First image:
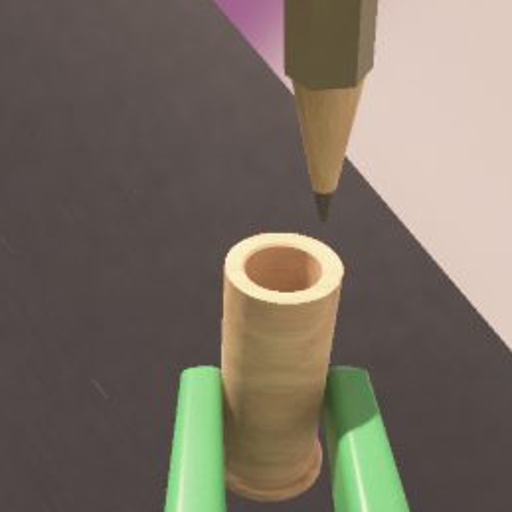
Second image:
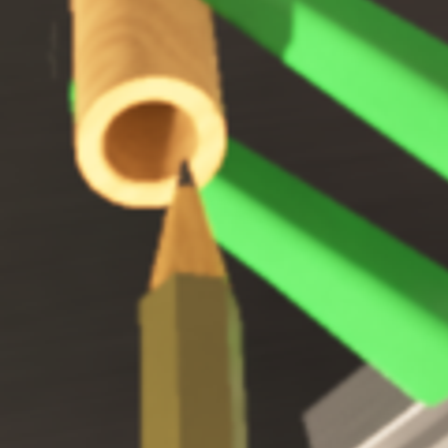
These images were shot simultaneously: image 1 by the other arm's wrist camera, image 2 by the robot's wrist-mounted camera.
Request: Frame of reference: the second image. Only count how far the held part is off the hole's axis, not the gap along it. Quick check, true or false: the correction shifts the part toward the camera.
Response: False
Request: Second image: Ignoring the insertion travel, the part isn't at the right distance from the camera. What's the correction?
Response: Move it farther from the camera.
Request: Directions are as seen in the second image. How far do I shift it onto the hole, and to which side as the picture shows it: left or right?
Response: 3.8 mm to the left
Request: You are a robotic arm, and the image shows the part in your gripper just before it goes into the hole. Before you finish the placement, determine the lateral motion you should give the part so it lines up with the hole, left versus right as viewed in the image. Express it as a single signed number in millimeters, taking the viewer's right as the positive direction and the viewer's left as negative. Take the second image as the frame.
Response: -3.8 mm
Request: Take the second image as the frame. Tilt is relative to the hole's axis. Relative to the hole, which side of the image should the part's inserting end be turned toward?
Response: Left
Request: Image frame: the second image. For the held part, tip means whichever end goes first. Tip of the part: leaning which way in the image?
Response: Right
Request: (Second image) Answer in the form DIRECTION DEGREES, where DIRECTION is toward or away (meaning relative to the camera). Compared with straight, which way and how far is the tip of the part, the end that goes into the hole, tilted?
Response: toward 5
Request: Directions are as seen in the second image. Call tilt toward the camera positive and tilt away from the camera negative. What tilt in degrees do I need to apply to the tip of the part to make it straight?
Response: -5°
